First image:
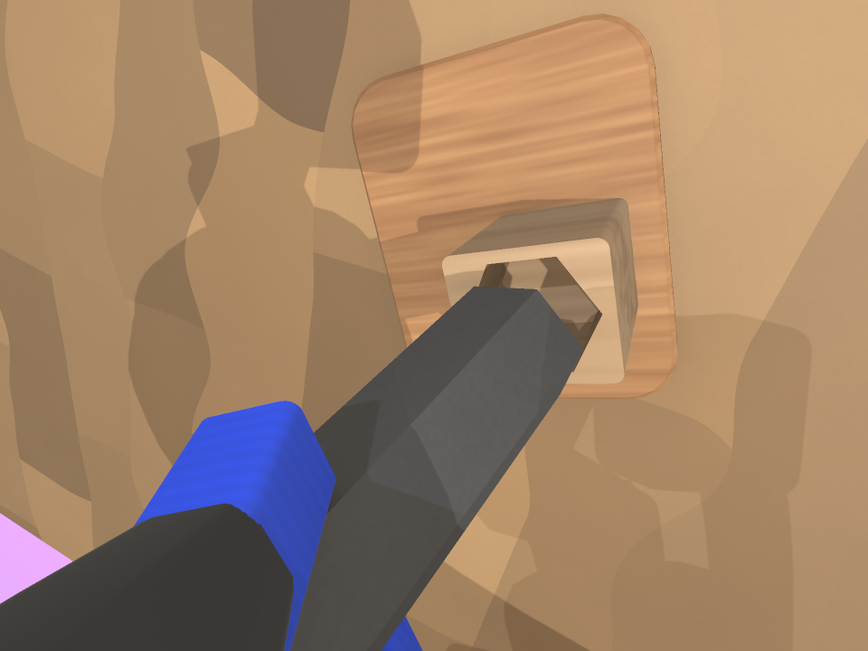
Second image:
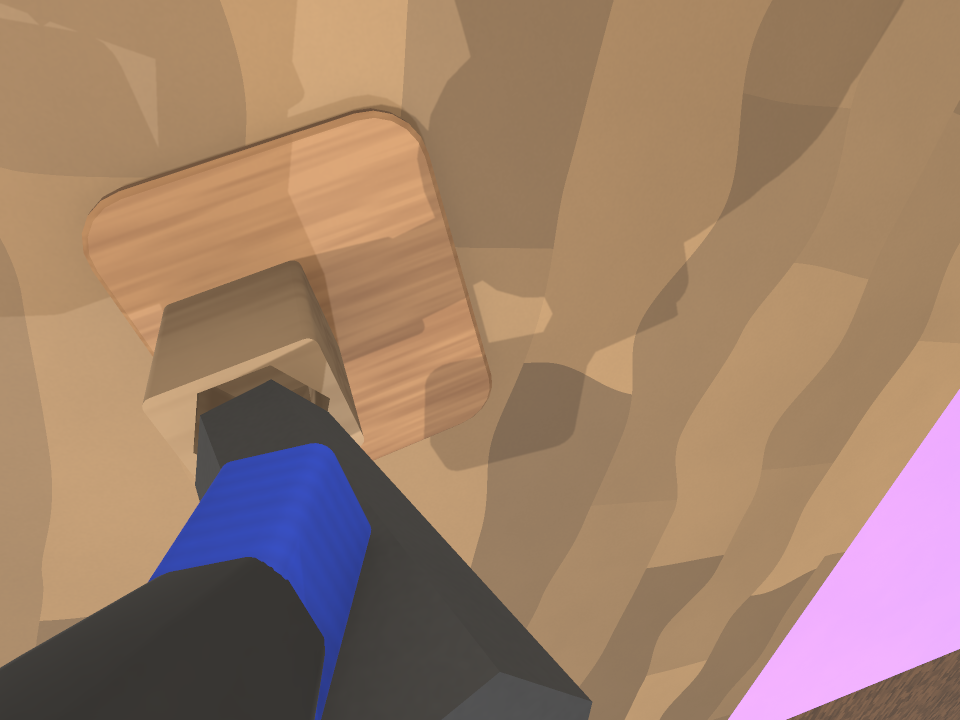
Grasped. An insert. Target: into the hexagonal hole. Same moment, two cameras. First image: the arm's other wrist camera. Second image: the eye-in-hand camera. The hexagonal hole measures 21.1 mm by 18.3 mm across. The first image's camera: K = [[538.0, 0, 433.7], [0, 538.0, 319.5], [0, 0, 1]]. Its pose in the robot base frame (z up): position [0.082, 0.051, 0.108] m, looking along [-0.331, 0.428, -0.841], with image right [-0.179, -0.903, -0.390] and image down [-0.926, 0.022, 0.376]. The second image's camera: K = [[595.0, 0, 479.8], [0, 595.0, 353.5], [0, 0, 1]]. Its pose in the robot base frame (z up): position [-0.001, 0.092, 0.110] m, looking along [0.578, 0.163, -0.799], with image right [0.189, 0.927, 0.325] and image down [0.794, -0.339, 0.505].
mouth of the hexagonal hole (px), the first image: (530, 318)
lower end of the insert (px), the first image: (517, 340)
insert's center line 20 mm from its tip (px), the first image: (437, 432)
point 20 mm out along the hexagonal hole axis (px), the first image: (490, 380)
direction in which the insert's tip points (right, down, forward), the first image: [0.57, -0.52, 0.63]
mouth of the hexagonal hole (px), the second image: (262, 425)
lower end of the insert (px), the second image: (264, 446)
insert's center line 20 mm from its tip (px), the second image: (303, 515)
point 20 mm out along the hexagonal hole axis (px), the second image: (268, 523)
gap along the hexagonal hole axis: 6.3 mm
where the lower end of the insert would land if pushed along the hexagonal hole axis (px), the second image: (263, 420)
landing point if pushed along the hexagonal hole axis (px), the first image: (528, 323)

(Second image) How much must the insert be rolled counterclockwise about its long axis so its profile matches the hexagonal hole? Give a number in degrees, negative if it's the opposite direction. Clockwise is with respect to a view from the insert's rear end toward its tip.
1.1

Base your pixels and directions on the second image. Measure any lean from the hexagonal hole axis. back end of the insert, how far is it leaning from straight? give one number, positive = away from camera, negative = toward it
-14.5°

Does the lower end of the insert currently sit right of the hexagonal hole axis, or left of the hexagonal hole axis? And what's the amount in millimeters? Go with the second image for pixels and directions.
right, 0.1 mm

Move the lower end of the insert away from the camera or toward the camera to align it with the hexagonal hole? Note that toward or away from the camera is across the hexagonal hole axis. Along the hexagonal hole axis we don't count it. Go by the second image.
away

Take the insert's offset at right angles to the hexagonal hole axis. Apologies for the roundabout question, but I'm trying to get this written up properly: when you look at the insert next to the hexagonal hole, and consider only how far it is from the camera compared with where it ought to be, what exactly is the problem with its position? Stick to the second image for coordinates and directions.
It's too close to the camera

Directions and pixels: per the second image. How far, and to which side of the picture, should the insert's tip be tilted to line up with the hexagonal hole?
10.7° to the right

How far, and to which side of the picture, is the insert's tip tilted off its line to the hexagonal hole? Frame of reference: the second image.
10.7° to the left
